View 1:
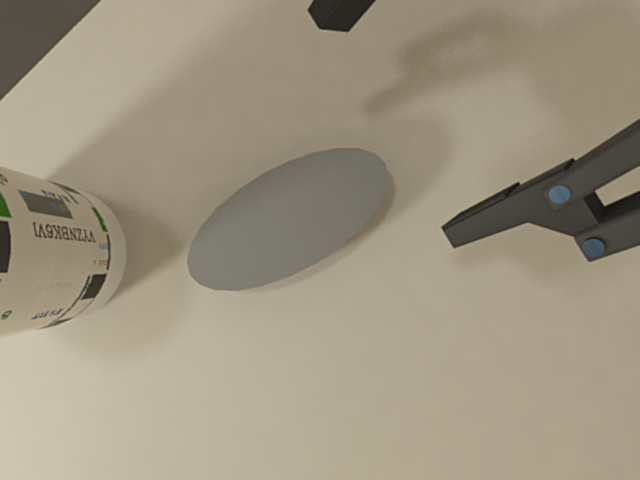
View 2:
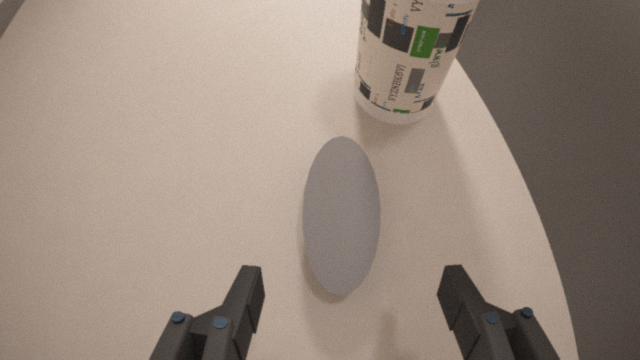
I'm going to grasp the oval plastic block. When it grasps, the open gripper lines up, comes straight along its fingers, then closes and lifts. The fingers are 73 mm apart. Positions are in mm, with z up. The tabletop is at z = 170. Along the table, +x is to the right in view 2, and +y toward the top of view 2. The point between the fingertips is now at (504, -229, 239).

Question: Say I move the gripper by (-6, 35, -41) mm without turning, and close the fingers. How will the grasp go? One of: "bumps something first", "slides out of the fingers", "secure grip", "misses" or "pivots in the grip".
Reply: misses

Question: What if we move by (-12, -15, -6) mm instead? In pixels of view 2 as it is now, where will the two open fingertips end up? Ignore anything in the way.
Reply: (239, 315) and (411, 318)

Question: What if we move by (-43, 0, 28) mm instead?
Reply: (134, 266) and (340, 283)

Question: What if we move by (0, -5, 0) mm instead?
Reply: (262, 294) and (440, 292)

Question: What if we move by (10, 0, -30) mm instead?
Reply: (296, 285) and (438, 282)

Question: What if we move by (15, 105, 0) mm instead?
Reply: (305, 75) and (437, 80)

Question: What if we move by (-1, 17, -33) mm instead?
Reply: (276, 252) and (415, 253)
